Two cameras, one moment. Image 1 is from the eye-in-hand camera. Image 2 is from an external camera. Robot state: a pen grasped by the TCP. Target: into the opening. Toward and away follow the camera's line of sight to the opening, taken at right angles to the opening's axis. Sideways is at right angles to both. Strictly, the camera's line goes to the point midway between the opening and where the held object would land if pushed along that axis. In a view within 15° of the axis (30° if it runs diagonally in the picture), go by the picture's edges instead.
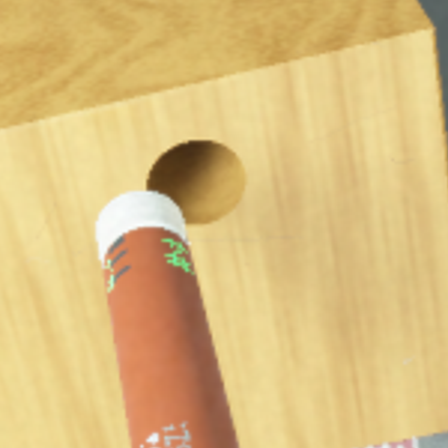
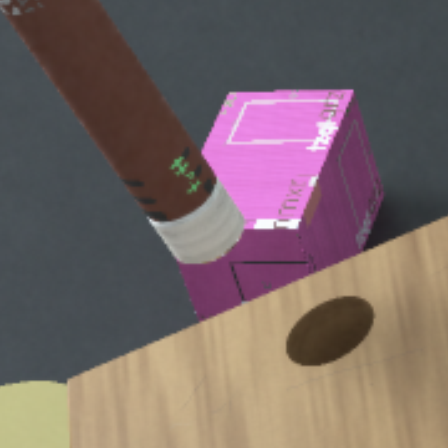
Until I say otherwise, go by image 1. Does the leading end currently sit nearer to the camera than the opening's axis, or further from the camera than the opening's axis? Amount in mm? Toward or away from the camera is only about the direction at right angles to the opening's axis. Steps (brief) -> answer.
Image 1: leading end at (139, 223), opening at (196, 183)
Image 2: leading end at (212, 240), opening at (329, 330)
Let g be the gap along the axis, d the offset away from image 1's camera, and s the offset to the right in image 1
s ≈ -8.5 mm
In image 1 it looks 2.9 mm out along the axis: 0.52 g + 0.85 d + 0.03 s = 2.9
In image 2 it looks 18.9 mm out along the axis: 0.82 g - 0.56 d - 0.13 s = 18.9
Solving: g = 17.1 mm, d = -6.7 mm
Answer: 6.7 mm nearer
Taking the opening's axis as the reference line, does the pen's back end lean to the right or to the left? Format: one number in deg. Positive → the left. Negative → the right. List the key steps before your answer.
Leading end at (139, 223)
30 mm back along its center line: (168, 368)
If it were straight, that would be at (169, 365)
The difference has a component of 1.9 px to the left
At about 9.11 px/mm, that's 1.9 / 9.11 = 0.2 mm
Its back end leans asin(0.2 / 30) = 0° that way
Answer: 0
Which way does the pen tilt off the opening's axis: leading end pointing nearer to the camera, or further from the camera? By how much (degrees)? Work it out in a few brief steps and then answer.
Leading end at (139, 223)
30 mm back along its center line: (168, 368)
If it were straight, that would be at (169, 365)
The difference has a component of 2.4 px further from the camera
At about 7.24 px/mm, that's 2.4 / 7.24 = 0.3 mm
Its back end leans asin(0.3 / 30) = 1° that way, so its leading end points nearer to the camera
Answer: 1° nearer
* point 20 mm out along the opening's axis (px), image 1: (218, 262)
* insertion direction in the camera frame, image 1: [0.00, -0.52, 0.85]
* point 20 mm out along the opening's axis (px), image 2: (263, 229)
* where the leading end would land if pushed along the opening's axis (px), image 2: (270, 326)
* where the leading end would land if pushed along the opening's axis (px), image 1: (124, 157)
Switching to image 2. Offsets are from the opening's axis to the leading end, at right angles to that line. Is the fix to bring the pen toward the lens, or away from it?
Toward the lens, 8.5 mm.
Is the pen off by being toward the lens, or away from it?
Away from the lens, 8.5 mm.
